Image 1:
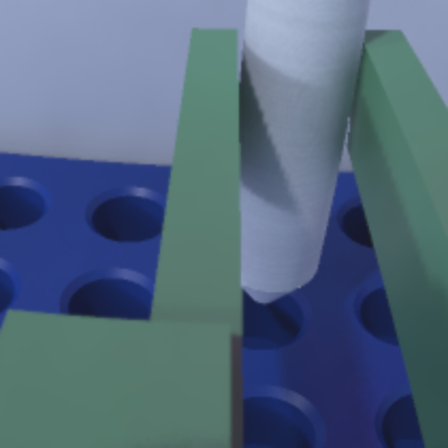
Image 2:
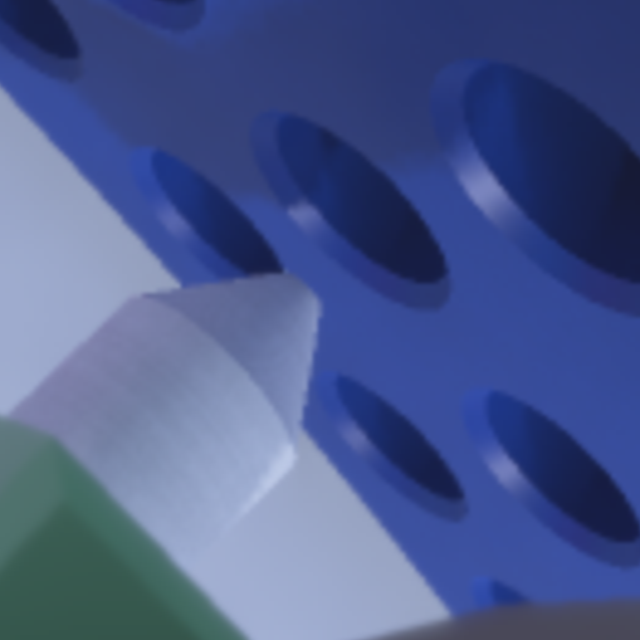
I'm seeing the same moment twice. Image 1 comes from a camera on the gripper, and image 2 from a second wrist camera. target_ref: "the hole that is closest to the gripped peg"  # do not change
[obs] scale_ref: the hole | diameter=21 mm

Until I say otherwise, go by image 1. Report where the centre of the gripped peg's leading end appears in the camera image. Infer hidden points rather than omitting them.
(263, 295)

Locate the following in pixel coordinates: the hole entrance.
(259, 311)

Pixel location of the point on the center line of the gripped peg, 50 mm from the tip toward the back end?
(294, 104)

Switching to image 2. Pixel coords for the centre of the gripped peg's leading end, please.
(300, 292)

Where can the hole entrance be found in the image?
(348, 212)

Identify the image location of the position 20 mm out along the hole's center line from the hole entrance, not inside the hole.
(208, 360)

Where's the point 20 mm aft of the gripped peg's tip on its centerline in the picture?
(146, 445)

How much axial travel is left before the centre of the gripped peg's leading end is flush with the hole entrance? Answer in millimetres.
10.8 mm

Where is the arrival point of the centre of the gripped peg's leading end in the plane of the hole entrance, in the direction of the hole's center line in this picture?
(377, 211)

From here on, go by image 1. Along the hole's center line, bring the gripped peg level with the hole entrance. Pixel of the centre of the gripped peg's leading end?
(259, 327)

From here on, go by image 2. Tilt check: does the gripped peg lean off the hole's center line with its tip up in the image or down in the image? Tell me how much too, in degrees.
Down, 1°

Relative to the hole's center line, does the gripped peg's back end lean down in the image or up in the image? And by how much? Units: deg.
Up, 1°

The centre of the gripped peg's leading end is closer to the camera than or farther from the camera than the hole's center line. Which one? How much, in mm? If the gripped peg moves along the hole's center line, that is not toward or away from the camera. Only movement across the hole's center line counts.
Closer, 5.1 mm

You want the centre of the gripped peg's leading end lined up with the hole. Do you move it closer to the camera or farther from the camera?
Farther
